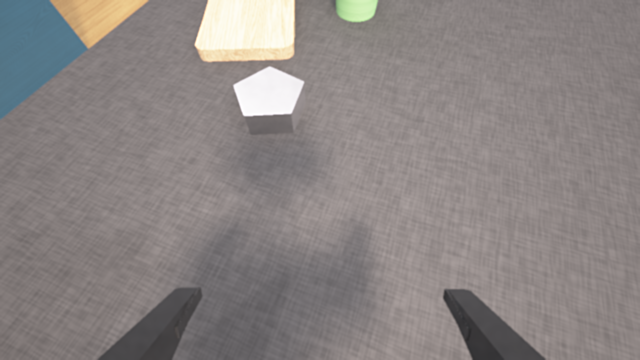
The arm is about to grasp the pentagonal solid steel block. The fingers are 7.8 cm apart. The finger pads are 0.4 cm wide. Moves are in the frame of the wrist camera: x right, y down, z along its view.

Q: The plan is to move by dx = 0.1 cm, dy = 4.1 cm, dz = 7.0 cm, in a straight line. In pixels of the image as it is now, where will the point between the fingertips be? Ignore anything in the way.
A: [322, 313]

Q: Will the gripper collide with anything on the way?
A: No.

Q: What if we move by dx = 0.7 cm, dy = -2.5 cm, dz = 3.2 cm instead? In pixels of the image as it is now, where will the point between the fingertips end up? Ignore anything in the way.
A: [336, 205]

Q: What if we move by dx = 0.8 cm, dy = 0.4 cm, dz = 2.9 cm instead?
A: [340, 274]

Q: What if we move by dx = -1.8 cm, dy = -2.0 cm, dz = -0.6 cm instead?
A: [261, 235]
